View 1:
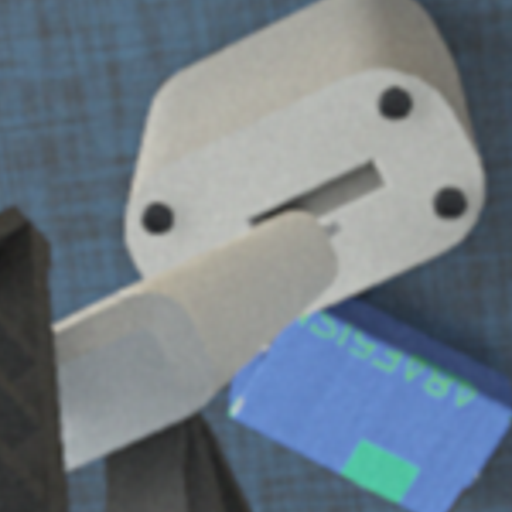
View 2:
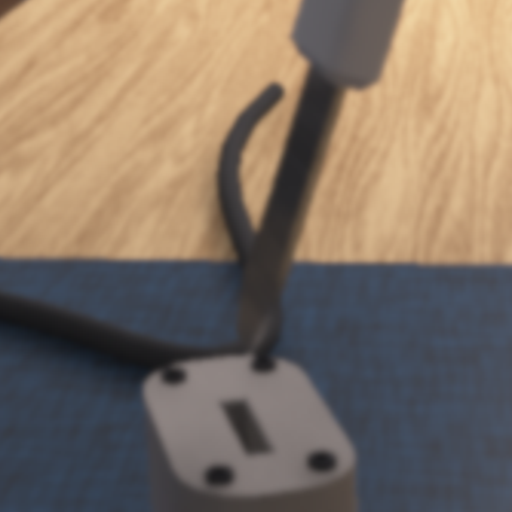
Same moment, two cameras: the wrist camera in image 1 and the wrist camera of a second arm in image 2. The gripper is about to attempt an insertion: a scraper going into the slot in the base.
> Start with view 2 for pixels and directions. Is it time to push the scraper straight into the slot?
No. Swing the scraper's back end 19° left and 4° to the near side, pivoting on its tip. Move the scraper 3.2 mm to the near side. Then guide it straight in.

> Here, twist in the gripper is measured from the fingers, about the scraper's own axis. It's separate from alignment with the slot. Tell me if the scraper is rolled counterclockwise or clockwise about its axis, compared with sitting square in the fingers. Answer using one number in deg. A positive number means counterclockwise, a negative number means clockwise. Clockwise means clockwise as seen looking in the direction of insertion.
-11

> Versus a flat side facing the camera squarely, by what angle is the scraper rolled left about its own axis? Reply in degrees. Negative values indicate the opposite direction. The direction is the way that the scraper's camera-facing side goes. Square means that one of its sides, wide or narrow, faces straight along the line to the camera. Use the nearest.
-20

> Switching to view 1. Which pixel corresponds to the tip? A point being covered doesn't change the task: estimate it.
[291, 245]

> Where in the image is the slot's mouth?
[318, 203]

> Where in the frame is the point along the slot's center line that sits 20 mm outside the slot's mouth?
[320, 271]

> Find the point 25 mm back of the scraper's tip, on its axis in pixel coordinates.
[255, 269]

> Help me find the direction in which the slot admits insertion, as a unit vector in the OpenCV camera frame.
[0.12, -0.28, 0.95]

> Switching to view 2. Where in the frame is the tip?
[243, 343]

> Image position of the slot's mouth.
[245, 426]

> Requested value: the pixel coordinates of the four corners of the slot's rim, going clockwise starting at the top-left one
[220, 402], [244, 399], [272, 451], [246, 454]

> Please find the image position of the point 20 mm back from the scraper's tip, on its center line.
[283, 216]

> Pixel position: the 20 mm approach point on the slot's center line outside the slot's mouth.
[239, 298]

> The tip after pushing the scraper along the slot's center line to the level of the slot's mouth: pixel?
[247, 415]

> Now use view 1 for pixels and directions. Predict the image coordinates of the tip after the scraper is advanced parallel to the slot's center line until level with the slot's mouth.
[292, 207]

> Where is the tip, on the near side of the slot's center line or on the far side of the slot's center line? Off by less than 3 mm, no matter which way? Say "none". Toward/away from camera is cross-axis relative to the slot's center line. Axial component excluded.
none
